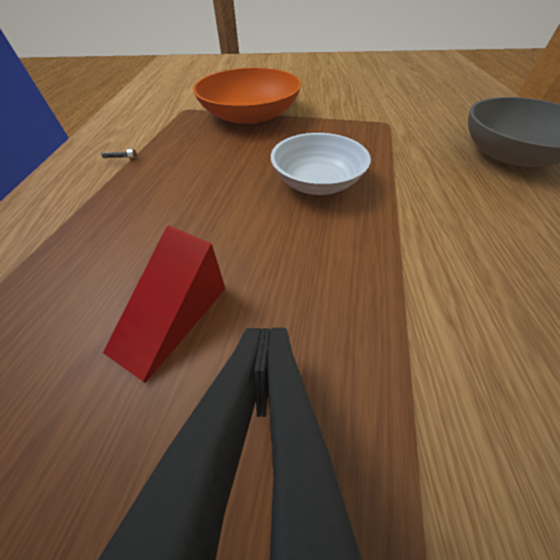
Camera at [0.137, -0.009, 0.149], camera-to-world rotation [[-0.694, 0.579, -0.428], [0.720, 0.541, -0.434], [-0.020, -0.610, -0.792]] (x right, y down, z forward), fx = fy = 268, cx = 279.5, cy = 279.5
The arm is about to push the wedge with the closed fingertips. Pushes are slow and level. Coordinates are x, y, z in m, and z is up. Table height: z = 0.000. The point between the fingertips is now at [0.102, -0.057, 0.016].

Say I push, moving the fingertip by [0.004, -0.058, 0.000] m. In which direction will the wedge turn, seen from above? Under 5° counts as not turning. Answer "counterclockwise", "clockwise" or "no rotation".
counterclockwise

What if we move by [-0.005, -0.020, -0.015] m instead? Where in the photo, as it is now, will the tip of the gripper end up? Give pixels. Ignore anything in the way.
[251, 329]

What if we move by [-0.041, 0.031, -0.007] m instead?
[358, 337]

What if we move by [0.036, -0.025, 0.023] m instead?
[165, 344]

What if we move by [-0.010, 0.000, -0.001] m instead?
[279, 335]

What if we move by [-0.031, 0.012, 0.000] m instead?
[322, 322]
